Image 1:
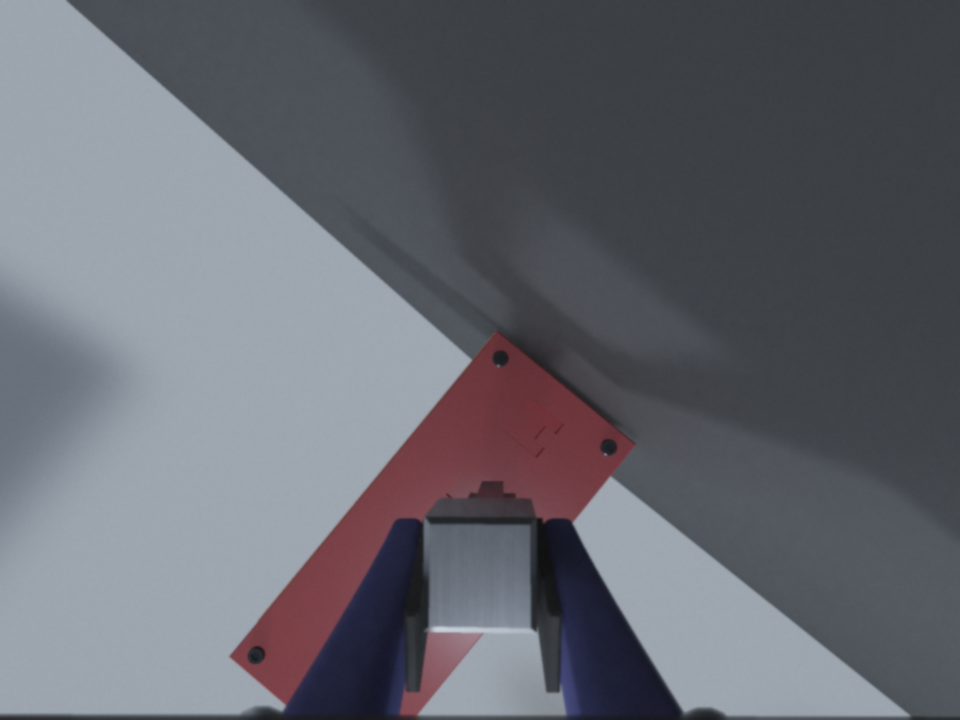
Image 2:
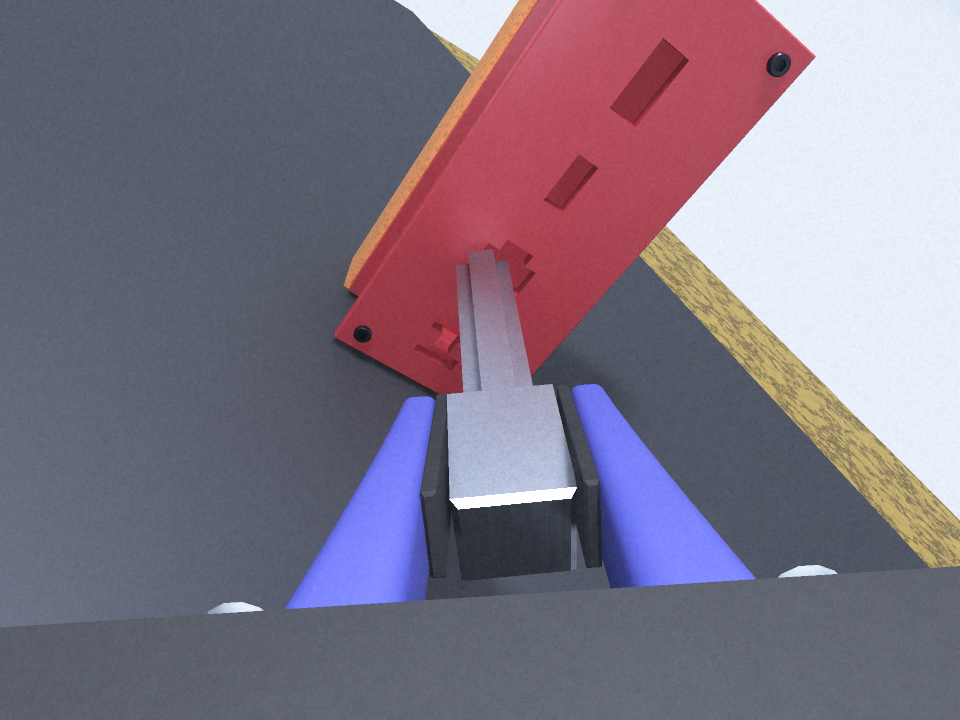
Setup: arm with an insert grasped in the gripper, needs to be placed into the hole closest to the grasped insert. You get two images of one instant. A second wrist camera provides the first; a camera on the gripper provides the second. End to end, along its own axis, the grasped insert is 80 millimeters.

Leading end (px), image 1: [492, 503]
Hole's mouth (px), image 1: [474, 500]
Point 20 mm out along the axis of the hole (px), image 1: [473, 513]
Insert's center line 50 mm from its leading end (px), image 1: [486, 538]
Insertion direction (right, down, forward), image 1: [0.00, 0.05, 1.00]
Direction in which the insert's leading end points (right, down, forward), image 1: [0.04, 0.08, 1.00]
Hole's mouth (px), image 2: [503, 270]
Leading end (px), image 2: [482, 273]
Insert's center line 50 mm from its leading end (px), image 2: [499, 406]
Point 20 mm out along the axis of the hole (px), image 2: [507, 311]
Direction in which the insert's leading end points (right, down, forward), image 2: [-0.06, -0.57, 0.82]
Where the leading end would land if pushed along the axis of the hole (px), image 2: [482, 269]
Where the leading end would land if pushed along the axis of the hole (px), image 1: [492, 502]
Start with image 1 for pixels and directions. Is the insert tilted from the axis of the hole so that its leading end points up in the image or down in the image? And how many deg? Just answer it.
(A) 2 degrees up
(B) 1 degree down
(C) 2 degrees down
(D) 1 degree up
C
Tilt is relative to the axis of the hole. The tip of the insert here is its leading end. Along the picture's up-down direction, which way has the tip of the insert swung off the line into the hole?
Downward
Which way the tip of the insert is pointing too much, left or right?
It points too much to the right.
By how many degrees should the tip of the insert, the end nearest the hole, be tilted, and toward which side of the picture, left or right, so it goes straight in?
2° to the left
